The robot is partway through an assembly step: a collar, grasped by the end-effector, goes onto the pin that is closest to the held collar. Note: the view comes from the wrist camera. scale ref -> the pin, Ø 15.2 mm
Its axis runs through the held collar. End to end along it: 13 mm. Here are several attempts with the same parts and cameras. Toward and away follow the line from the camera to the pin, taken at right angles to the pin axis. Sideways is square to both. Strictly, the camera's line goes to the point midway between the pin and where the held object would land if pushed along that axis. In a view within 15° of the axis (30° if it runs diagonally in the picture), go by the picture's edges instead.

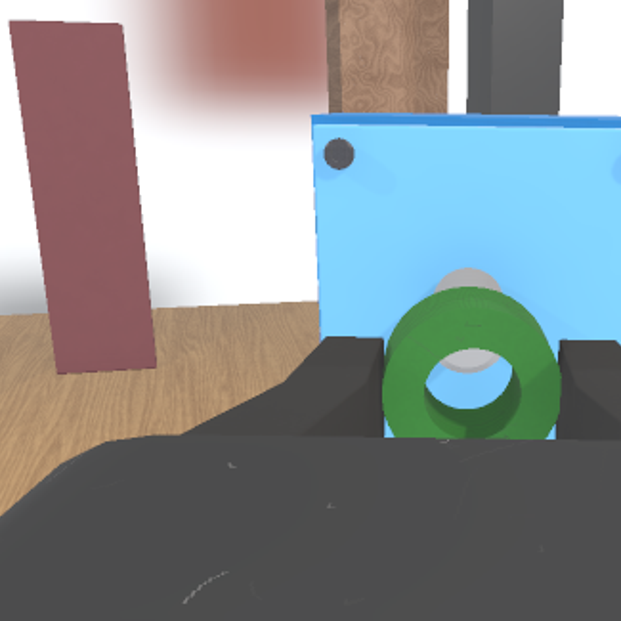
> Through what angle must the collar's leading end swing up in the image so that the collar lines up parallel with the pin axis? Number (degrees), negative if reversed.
-4

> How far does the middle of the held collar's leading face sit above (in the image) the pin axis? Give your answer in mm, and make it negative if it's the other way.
-2.7

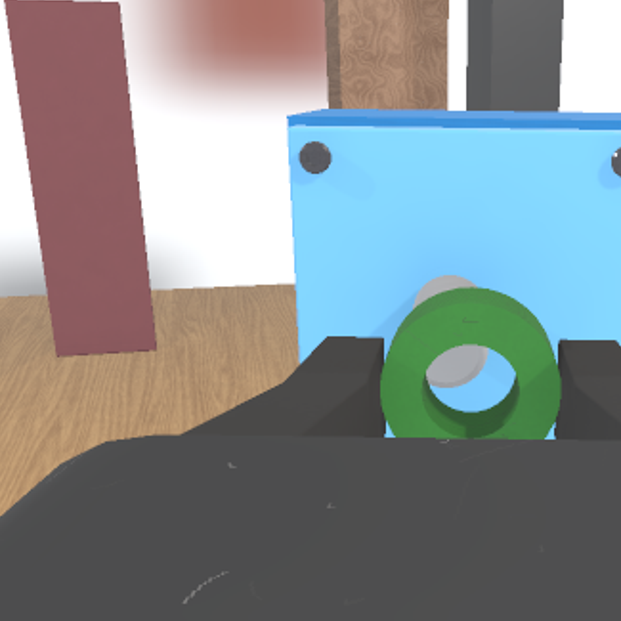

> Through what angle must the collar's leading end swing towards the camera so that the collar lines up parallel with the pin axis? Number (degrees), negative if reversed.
1

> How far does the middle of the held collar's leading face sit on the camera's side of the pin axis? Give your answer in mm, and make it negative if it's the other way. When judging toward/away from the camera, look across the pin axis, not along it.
-1.8

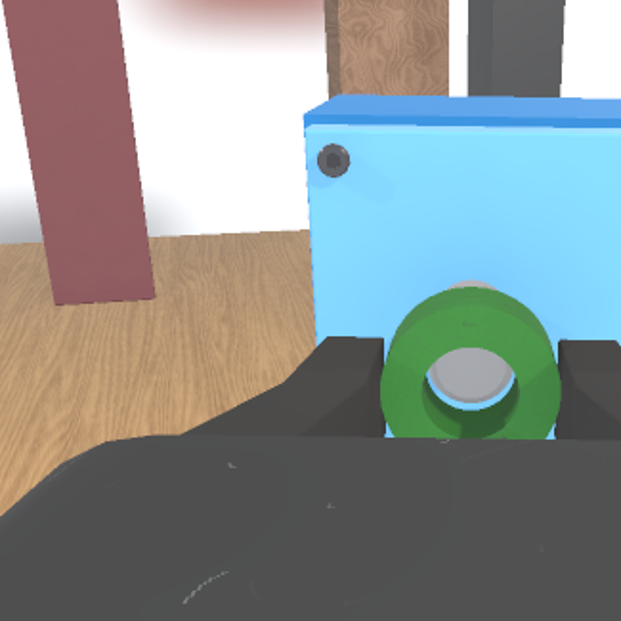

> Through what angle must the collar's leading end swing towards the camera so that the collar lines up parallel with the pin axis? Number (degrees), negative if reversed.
2

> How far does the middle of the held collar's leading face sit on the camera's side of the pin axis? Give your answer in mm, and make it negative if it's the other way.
0.0

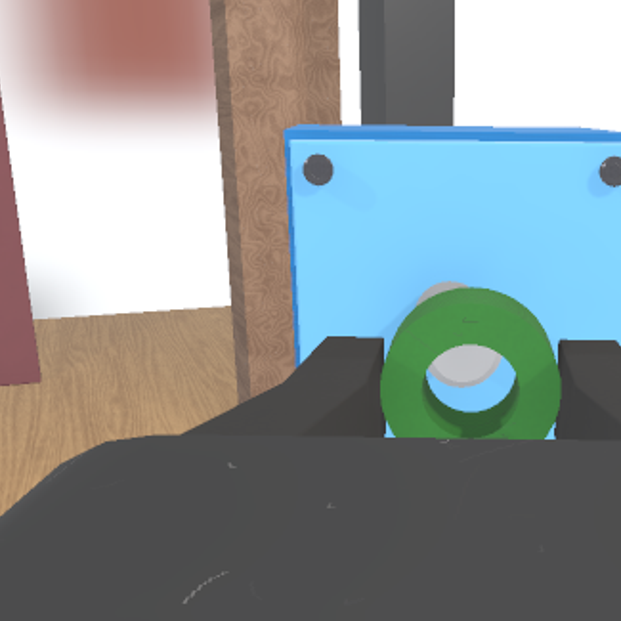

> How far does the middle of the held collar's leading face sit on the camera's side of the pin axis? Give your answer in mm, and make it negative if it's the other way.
-0.2

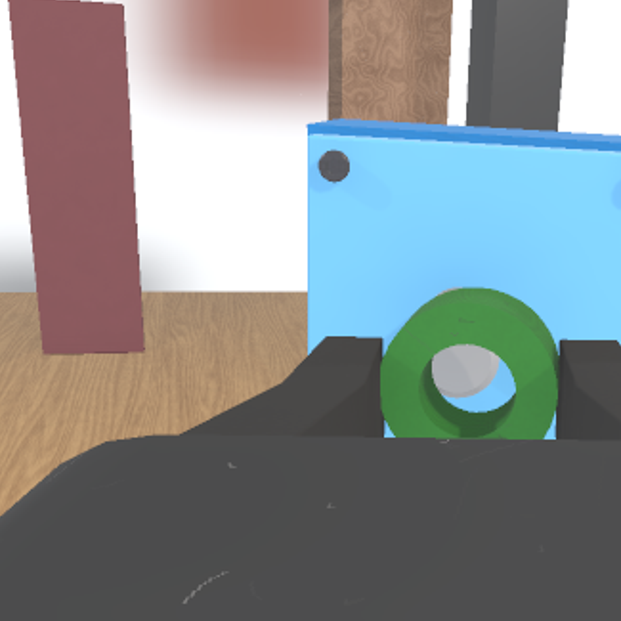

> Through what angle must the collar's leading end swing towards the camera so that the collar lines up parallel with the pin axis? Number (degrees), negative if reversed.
0

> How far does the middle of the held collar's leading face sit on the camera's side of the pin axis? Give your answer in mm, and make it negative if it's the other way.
0.3

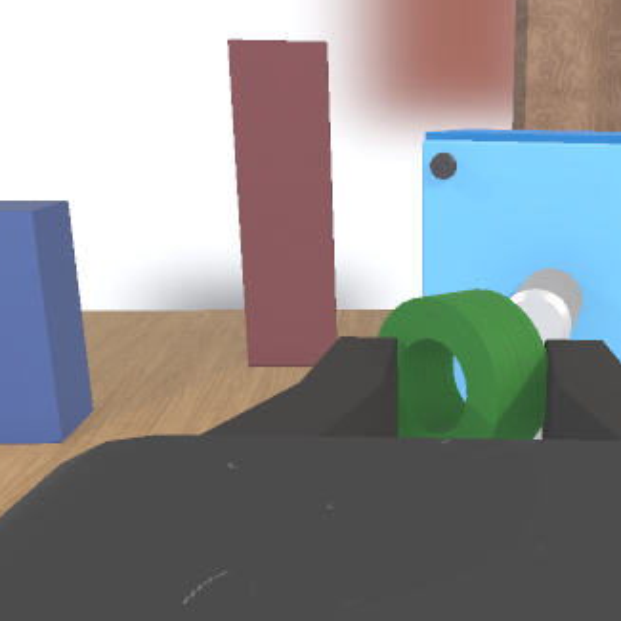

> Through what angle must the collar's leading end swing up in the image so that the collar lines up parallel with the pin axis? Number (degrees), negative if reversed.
2

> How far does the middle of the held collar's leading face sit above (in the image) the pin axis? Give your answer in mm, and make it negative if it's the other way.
0.1

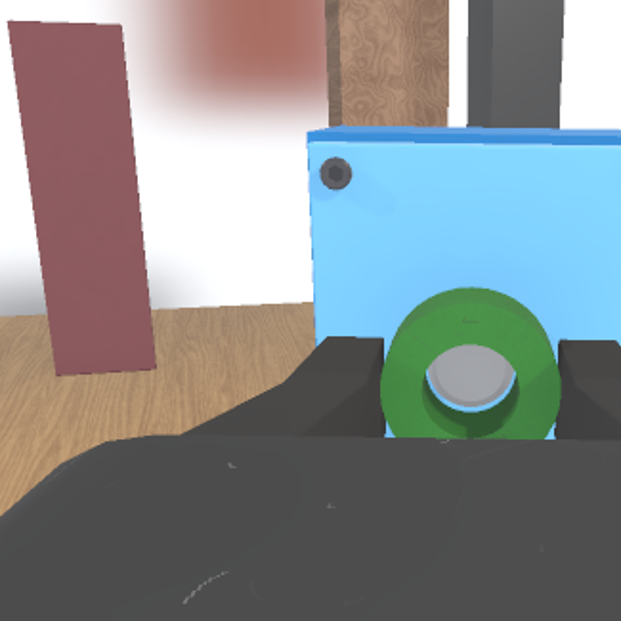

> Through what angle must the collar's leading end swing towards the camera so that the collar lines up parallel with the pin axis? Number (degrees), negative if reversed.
0

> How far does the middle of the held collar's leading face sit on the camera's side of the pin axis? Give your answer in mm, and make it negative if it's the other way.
0.0

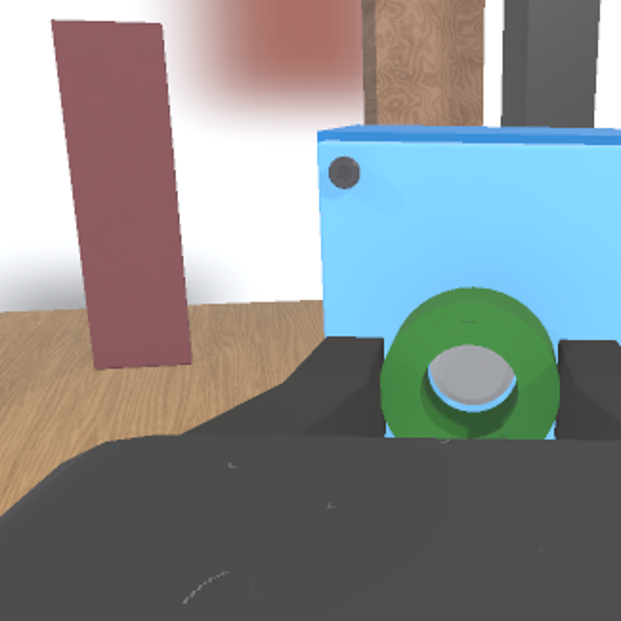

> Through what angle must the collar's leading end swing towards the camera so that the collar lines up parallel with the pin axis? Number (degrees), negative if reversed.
0

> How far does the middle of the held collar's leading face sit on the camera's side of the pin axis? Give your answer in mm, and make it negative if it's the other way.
0.1
